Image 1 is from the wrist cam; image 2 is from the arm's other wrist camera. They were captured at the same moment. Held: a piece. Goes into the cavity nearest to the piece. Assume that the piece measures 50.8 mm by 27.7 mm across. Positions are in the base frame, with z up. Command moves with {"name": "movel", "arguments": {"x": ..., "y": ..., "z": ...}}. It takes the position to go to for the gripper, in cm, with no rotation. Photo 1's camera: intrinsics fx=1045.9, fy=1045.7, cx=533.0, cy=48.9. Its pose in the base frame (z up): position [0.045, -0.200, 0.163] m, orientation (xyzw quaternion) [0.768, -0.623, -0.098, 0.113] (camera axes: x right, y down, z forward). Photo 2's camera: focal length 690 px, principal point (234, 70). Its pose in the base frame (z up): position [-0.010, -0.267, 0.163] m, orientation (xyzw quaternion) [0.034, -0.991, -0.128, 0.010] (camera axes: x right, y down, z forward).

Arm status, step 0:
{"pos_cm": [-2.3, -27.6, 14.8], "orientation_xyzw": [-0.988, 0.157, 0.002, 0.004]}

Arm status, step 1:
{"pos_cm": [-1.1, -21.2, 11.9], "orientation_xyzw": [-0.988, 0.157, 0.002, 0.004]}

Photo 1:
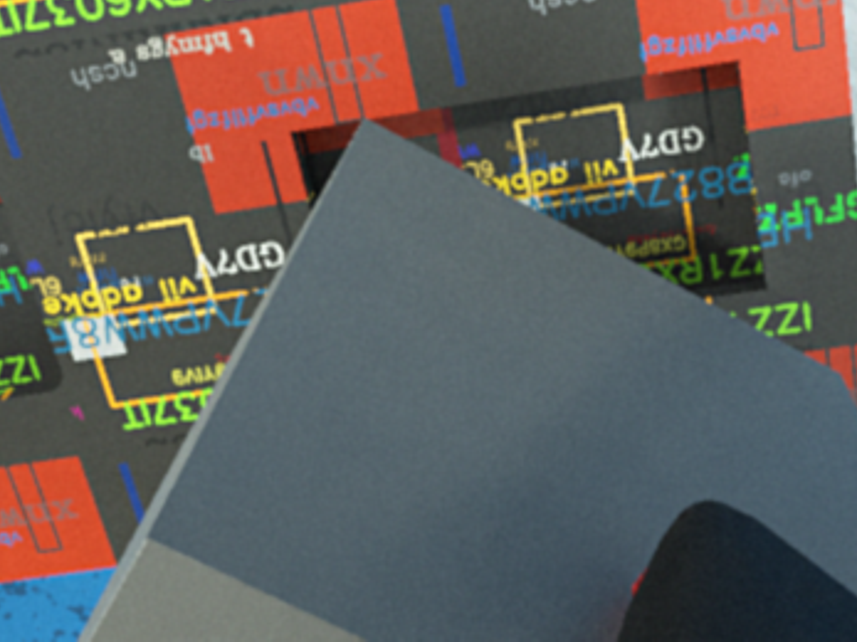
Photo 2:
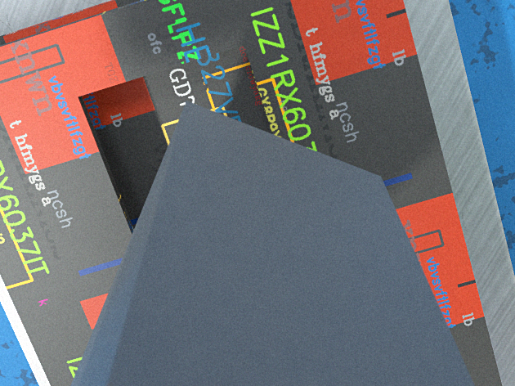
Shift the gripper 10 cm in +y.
{"name": "movel", "arguments": {"x": -1.1, "y": -11.2, "z": 11.9}}
